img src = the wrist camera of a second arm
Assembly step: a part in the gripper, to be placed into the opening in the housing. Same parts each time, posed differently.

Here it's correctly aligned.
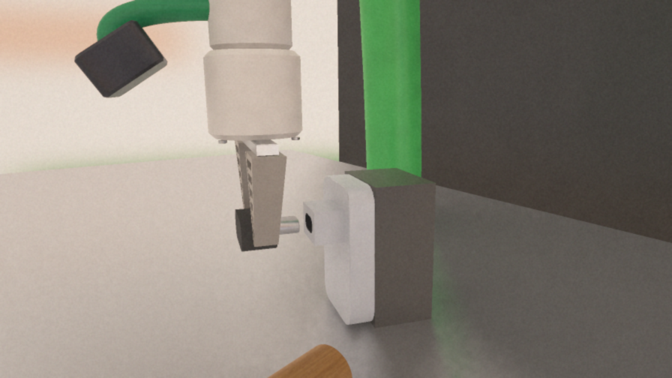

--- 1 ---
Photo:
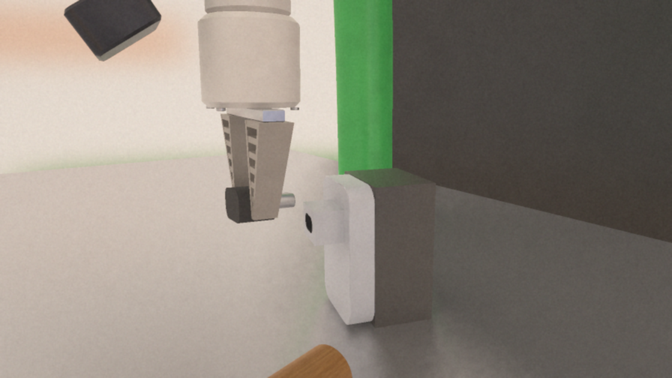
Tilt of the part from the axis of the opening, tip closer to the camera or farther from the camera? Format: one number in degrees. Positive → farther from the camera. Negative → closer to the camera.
7
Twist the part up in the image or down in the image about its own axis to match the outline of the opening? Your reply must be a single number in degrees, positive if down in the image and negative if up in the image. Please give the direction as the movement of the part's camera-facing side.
8
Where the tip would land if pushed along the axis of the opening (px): [309, 198]
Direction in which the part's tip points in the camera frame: [0.92, -0.08, 0.39]
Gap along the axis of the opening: 11.3 mm

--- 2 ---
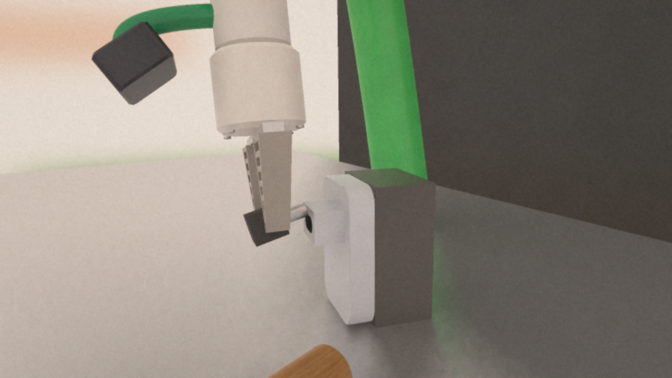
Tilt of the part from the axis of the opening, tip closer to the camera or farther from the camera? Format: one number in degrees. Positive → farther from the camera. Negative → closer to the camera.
-3
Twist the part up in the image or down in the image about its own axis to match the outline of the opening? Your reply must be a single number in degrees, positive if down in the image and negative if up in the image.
12
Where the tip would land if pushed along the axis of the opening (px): [308, 209]
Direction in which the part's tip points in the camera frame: [0.91, -0.34, 0.23]
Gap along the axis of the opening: 2.2 mm

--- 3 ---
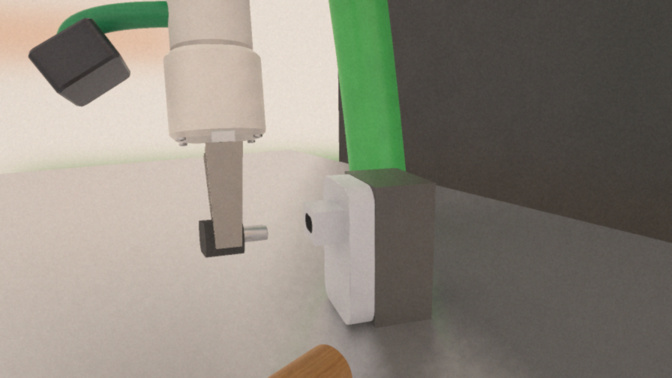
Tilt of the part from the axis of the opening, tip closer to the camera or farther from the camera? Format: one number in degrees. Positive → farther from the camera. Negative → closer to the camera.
5
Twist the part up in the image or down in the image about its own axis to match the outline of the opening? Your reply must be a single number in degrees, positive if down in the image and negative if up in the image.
11
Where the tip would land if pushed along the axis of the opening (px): [312, 227]
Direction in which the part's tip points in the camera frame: [0.93, -0.06, 0.36]
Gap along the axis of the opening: 28.9 mm

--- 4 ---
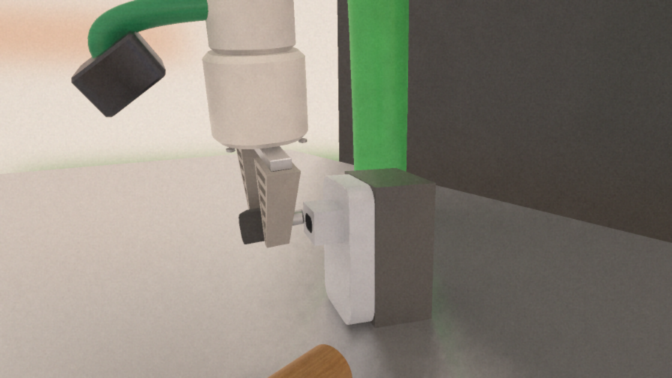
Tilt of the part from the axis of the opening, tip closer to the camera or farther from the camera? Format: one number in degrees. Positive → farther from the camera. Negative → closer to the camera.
-15
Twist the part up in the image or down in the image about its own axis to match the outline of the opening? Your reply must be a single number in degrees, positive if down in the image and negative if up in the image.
10
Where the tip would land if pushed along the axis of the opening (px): [308, 215]
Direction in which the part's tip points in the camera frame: [0.98, -0.18, 0.02]
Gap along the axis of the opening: 3.7 mm

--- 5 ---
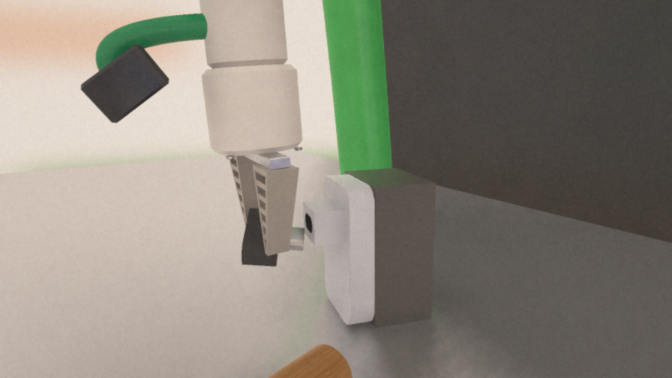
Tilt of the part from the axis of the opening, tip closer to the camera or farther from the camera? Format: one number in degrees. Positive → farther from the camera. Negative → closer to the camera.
-12
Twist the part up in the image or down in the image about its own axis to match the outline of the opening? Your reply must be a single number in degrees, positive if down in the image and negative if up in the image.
-28
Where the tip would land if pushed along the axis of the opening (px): [309, 238]
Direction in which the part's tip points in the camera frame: [1.00, 0.07, 0.06]
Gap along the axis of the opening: 3.4 mm

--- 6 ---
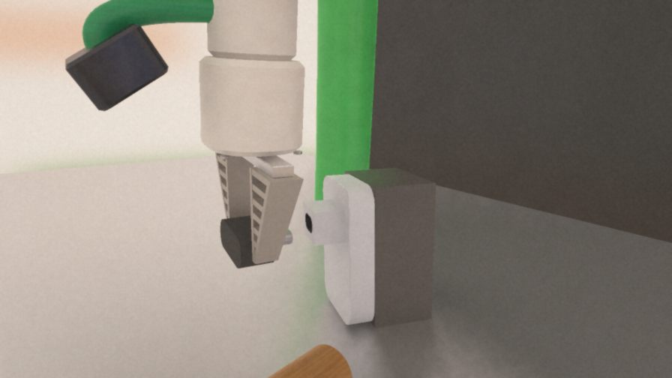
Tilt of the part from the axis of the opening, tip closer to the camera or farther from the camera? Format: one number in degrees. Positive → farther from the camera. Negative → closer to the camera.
12
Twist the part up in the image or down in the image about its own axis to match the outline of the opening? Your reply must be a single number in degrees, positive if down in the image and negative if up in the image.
-8
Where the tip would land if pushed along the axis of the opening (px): [310, 231]
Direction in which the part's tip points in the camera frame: [0.87, -0.09, 0.48]
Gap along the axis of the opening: 14.5 mm

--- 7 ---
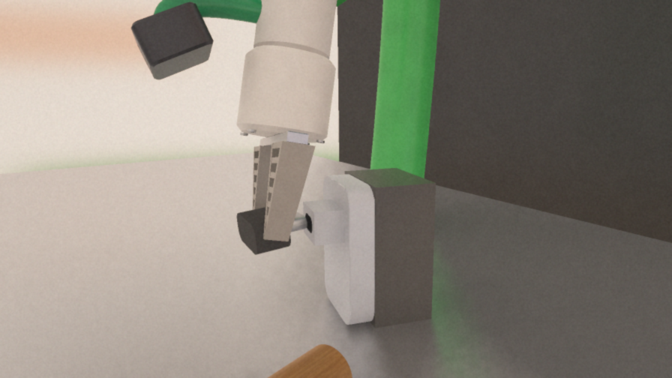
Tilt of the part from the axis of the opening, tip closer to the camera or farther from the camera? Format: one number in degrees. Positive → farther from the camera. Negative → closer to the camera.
8
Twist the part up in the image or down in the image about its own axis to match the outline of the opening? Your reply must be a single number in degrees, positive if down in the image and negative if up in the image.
-1
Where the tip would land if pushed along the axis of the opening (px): [308, 219]
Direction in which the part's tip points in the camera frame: [0.89, -0.19, 0.41]
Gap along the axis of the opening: 4.1 mm
